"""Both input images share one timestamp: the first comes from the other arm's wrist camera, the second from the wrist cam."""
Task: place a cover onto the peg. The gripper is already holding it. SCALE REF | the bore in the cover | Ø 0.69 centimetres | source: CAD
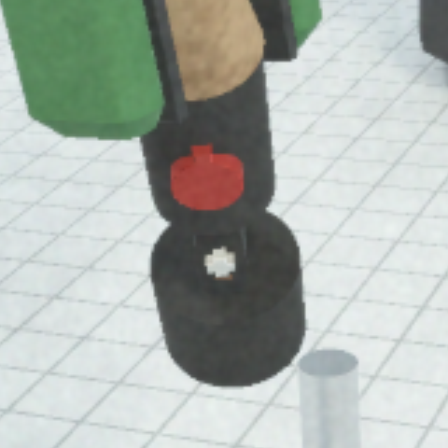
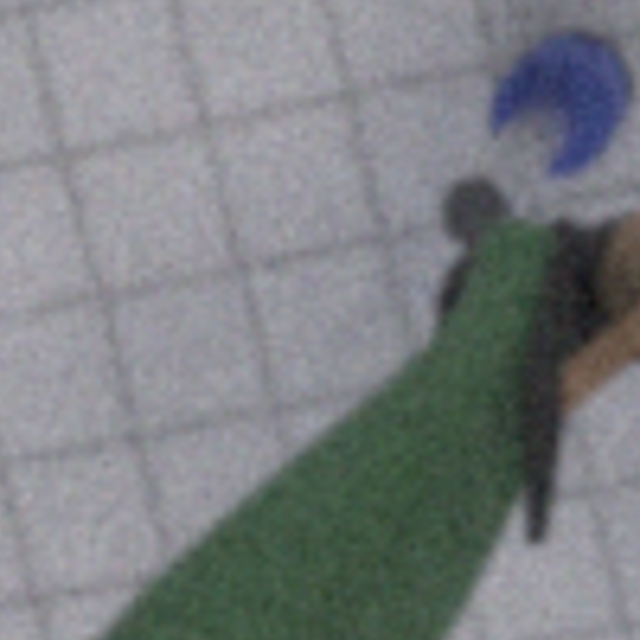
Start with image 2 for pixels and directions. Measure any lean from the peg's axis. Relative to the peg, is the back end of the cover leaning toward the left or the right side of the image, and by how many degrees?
Toward the right side, 24 degrees
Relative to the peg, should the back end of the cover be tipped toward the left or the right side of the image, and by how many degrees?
Toward the left side, 24 degrees
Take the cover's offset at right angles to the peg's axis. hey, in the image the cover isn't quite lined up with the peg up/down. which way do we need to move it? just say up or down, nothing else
up
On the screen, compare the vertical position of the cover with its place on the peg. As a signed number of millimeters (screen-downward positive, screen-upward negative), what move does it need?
-8.8 mm
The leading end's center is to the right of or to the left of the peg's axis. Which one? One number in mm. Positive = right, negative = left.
3.9
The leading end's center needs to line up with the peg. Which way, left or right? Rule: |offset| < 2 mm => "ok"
left
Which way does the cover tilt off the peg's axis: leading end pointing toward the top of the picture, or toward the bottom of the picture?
down
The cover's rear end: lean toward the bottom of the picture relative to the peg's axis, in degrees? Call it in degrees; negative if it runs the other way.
-15
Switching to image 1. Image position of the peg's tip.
(327,362)
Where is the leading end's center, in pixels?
(235,329)
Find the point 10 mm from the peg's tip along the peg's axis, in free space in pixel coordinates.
(323,275)
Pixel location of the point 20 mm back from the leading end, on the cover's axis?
(216,206)
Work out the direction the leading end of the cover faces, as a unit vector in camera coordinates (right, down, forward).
[0.04, 0.48, 0.87]
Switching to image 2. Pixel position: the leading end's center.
(515,317)
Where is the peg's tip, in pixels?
(475,211)
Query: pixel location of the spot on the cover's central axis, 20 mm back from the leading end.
(588,300)
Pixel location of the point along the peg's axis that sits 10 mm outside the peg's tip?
(458,231)
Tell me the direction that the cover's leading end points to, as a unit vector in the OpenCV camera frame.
[-0.36, 0.09, 0.93]
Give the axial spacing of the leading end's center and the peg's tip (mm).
3.6
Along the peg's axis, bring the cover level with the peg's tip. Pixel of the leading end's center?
(520,309)
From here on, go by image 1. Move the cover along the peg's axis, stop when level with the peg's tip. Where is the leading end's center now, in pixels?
(237,359)
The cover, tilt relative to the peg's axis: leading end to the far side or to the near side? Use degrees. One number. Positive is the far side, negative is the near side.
29
